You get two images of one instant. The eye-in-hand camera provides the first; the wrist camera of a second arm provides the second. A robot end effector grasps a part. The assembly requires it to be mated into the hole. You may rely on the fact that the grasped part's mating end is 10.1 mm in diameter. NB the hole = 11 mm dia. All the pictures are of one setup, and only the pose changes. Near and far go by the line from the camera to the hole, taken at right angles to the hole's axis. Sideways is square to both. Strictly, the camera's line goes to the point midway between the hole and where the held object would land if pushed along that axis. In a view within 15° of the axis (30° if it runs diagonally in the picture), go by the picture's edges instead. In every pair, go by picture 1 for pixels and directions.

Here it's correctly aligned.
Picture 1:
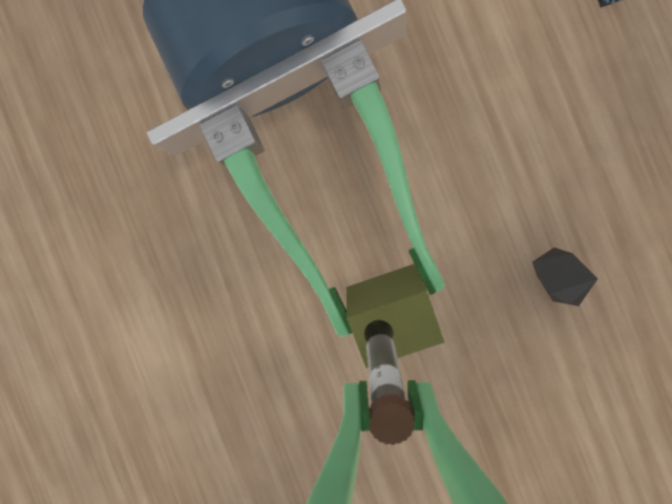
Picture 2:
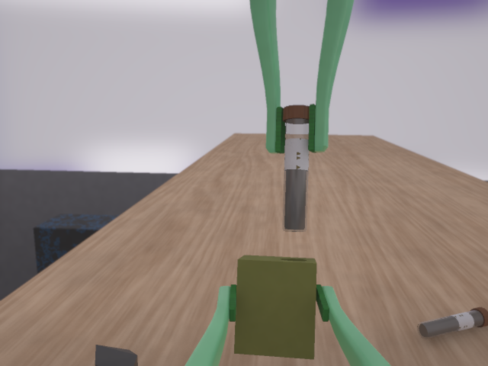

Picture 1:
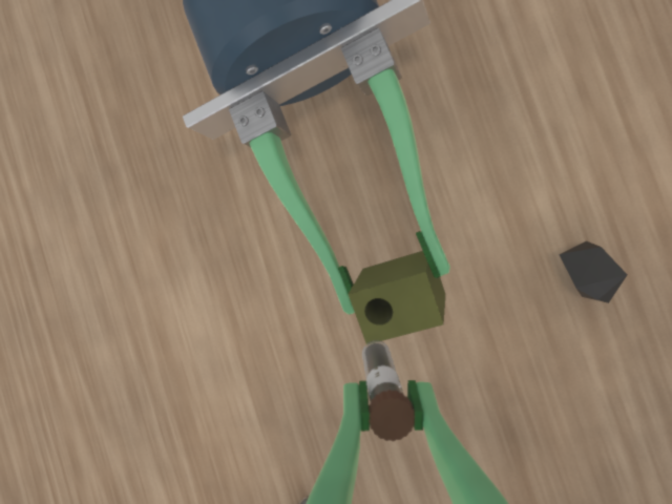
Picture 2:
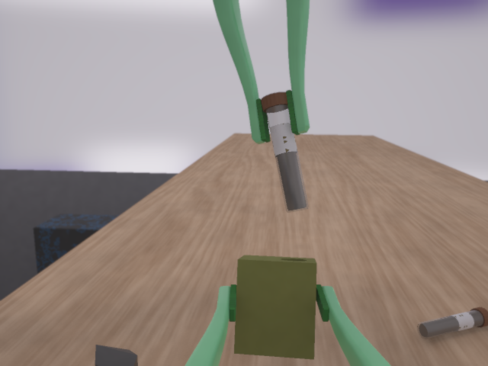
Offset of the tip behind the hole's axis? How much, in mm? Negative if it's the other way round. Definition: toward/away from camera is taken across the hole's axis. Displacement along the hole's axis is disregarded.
7.2
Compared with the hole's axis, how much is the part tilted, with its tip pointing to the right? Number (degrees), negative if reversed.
-11
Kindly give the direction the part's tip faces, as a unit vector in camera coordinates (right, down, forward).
[-0.03, -0.19, 0.98]
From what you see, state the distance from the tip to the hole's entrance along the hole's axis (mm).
20.4 mm

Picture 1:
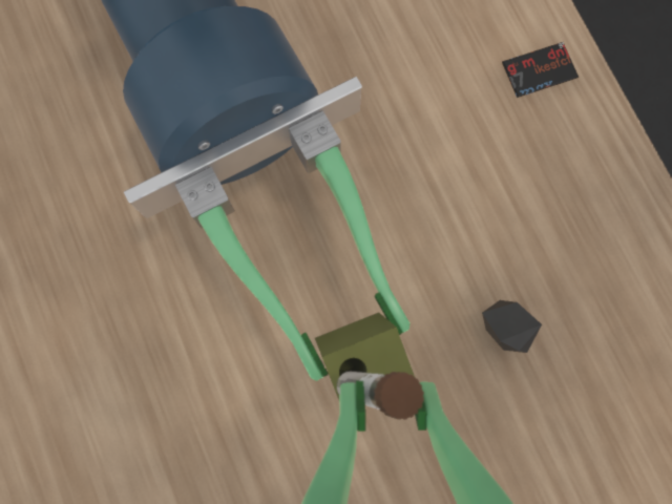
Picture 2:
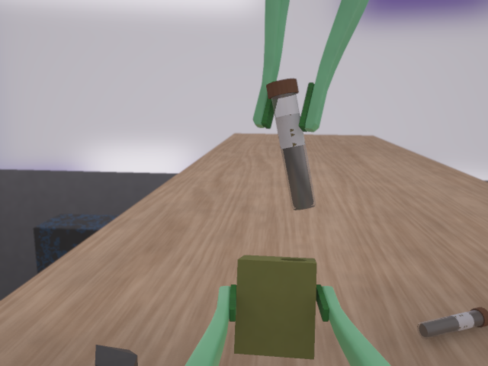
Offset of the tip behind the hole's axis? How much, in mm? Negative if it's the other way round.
-2.6
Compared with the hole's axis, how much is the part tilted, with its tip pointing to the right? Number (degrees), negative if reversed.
-13
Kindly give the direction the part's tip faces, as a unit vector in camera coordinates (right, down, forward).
[-0.26, 0.15, 0.95]
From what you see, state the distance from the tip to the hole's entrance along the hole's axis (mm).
21.6 mm

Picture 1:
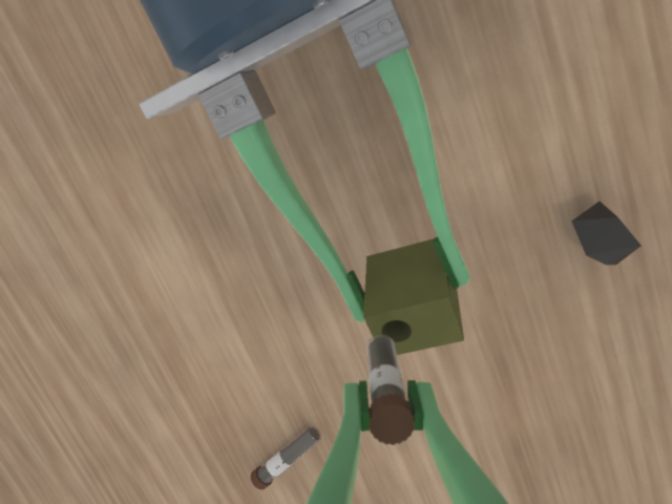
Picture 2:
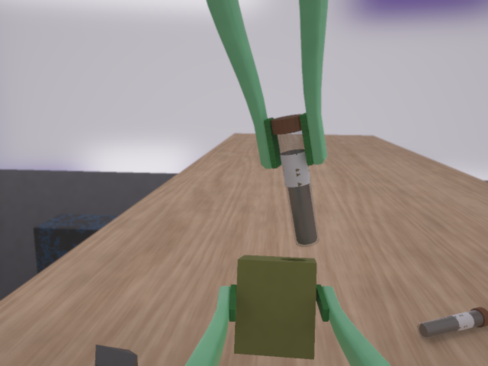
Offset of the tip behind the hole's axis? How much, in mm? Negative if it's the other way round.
0.3
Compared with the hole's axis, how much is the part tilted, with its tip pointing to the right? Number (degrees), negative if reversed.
-4
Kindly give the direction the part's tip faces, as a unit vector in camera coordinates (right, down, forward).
[0.01, -0.27, 0.96]
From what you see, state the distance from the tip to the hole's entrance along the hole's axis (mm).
7.3 mm
